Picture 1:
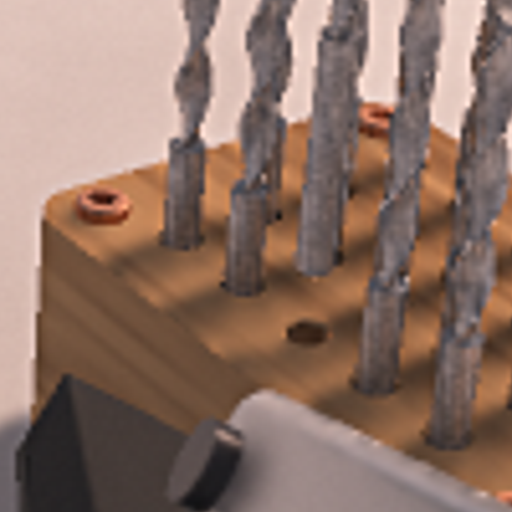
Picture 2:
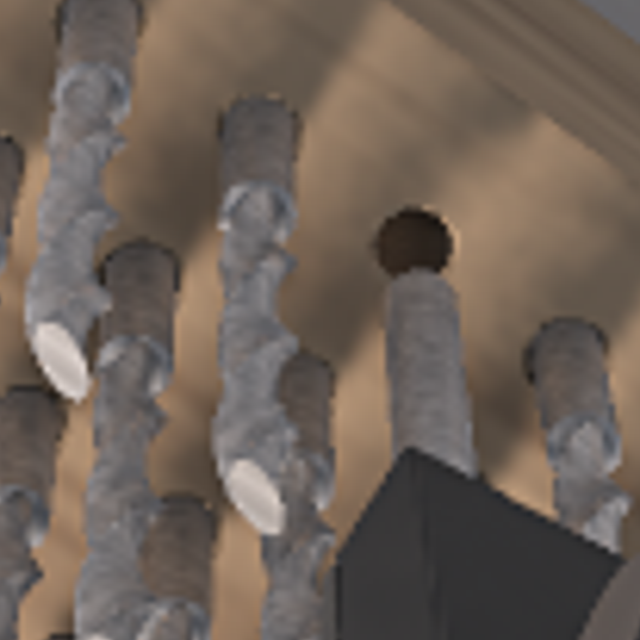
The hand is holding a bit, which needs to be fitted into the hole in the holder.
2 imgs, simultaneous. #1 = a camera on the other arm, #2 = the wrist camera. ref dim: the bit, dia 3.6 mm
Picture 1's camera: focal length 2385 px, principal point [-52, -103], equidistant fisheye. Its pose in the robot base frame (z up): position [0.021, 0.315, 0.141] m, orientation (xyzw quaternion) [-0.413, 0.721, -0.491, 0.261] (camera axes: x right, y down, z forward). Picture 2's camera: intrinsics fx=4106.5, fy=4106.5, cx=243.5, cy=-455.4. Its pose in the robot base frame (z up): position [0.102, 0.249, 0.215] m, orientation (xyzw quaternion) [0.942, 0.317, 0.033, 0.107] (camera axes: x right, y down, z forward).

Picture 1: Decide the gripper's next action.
It's lined up and straight, so push it straight in.
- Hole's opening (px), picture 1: [306, 331]
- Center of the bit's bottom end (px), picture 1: [313, 269]
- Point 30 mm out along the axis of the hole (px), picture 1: [340, 31]
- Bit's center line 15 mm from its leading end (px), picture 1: [331, 120]
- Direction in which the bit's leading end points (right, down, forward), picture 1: [-0.03, 0.92, 0.38]
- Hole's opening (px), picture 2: [414, 248]
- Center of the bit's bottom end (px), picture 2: [419, 302]
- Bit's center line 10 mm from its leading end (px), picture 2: [427, 391]
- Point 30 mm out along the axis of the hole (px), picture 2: [439, 525]
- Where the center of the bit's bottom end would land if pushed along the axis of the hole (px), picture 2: [414, 248]
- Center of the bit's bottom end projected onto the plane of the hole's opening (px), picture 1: [306, 331]
